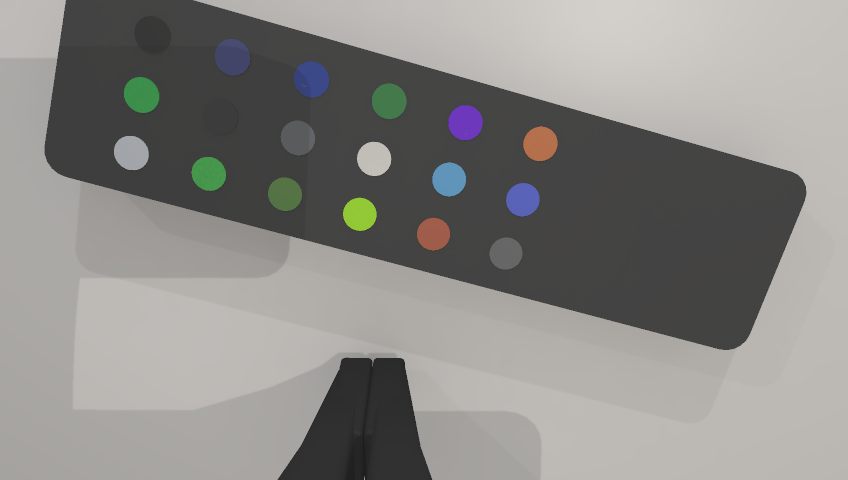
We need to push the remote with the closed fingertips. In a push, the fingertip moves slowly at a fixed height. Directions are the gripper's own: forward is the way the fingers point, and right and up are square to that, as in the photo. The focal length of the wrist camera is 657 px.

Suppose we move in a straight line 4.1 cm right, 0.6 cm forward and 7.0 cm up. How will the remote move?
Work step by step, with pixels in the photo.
The push goes from (373, 380) to (557, 83).
In the photo, it goes mostly up.
The center of mass is at (429, 169).
The push's line passes right of the center of mass.
Pushing up, right of the center of mass, turns it counterclockwise.
Answer: It slides, and turns counterclockwise by about 35° (seen from above).
